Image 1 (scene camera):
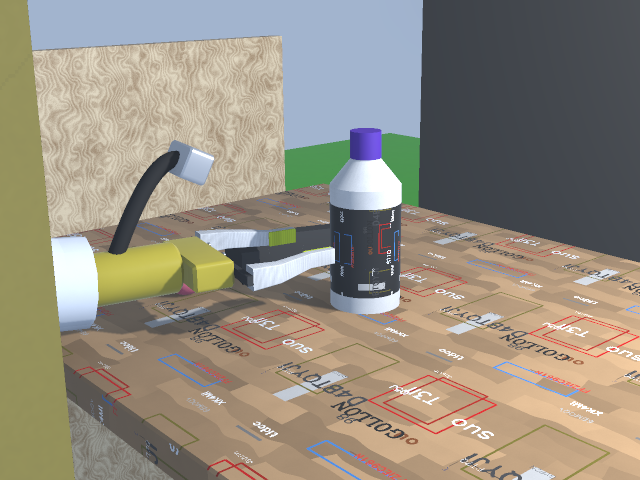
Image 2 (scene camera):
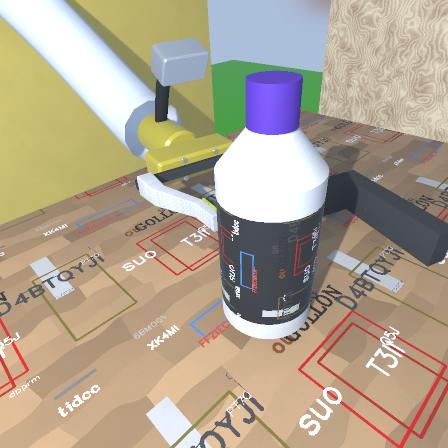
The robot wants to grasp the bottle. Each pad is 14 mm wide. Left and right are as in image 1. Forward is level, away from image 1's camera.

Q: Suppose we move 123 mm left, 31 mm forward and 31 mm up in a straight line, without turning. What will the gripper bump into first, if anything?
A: Nothing
